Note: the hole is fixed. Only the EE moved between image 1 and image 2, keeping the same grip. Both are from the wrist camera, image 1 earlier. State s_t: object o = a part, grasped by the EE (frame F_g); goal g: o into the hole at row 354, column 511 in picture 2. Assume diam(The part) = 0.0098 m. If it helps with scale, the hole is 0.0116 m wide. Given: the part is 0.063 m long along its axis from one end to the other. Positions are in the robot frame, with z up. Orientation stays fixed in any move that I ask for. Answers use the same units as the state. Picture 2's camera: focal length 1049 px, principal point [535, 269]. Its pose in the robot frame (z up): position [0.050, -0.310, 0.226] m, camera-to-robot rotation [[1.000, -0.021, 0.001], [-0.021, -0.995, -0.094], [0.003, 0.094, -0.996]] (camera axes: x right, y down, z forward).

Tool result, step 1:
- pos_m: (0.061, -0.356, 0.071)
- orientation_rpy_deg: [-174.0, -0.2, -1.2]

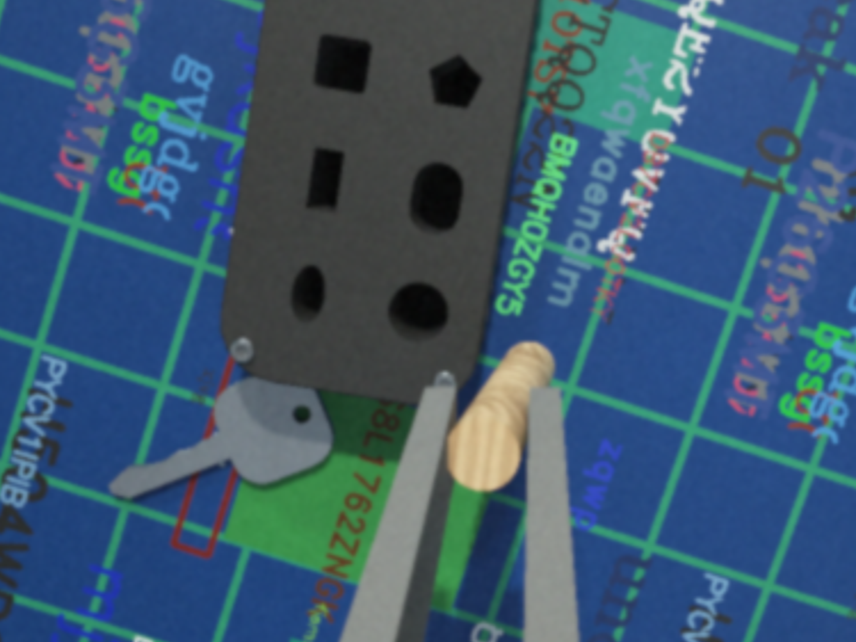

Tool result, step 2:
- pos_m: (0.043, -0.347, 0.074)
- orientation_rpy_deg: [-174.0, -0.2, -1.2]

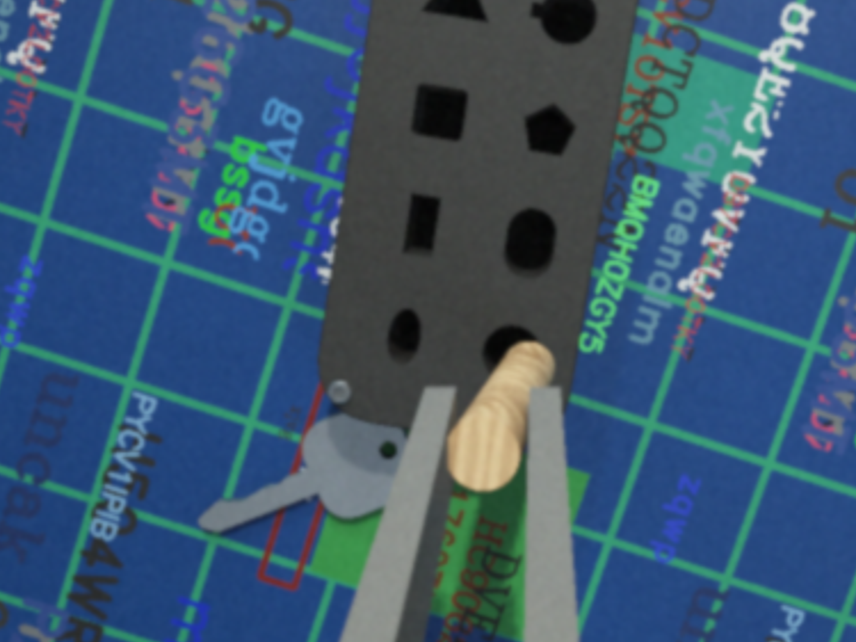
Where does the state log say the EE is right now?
(0.043, -0.347, 0.074)
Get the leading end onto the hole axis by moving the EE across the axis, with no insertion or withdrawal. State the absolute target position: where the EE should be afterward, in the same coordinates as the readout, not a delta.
(0.040, -0.345, 0.074)
